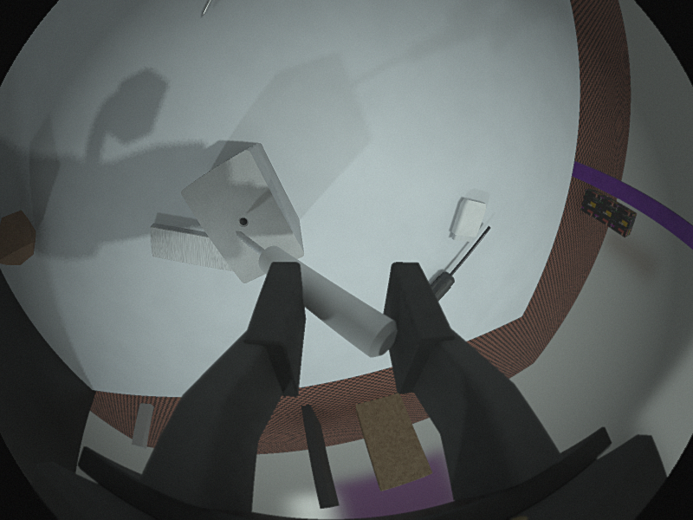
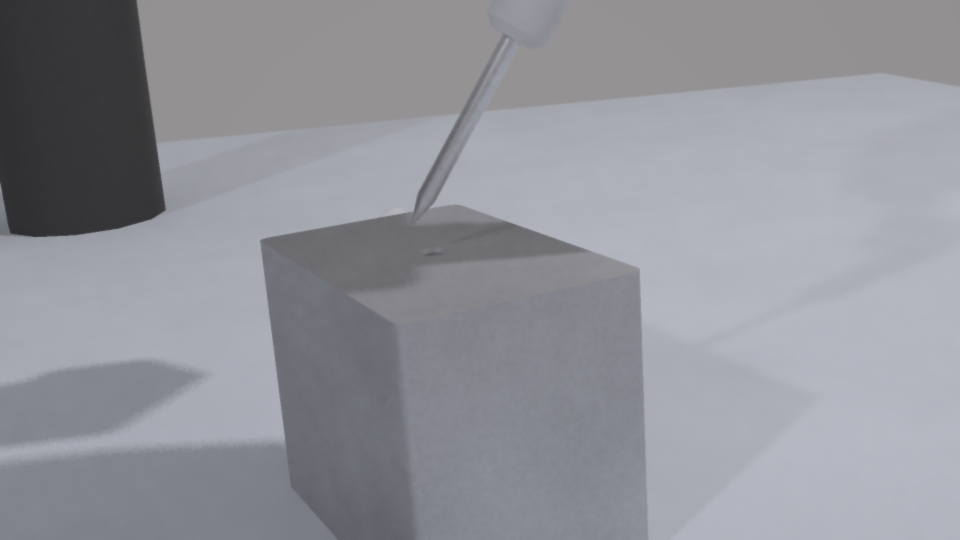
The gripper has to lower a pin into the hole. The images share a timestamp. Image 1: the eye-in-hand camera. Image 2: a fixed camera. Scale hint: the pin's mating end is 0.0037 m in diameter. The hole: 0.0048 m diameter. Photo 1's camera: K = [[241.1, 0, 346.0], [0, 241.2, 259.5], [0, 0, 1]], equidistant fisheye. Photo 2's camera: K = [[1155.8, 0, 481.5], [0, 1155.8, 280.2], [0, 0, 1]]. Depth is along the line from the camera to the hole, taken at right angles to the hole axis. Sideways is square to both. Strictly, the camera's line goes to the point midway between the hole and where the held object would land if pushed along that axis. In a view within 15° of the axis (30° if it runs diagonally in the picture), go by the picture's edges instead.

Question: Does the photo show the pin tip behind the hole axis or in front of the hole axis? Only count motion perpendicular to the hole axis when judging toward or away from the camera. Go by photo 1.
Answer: behind
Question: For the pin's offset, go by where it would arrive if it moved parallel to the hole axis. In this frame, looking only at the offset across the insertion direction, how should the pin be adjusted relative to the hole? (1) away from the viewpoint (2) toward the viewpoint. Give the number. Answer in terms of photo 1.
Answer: 2
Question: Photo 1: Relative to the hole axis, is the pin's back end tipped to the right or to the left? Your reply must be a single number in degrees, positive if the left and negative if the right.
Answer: -27
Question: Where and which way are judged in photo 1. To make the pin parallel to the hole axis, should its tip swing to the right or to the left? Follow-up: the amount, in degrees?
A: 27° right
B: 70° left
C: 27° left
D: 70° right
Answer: A
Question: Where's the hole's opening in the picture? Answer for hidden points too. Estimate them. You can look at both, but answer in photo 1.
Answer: (243, 222)
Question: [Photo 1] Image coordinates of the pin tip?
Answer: (235, 231)
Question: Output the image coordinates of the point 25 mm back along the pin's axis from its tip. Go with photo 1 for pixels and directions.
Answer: (254, 246)
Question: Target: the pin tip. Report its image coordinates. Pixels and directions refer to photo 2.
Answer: (412, 223)
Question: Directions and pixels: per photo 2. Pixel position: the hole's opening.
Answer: (433, 251)
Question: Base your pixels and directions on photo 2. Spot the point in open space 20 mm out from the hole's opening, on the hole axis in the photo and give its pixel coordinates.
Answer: (425, 150)
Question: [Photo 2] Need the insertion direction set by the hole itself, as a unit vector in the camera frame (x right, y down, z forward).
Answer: [0.07, 0.96, 0.28]
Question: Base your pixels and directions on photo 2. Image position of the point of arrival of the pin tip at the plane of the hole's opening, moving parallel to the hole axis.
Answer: (415, 256)
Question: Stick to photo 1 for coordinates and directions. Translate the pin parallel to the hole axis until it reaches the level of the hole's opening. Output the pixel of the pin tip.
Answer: (237, 226)
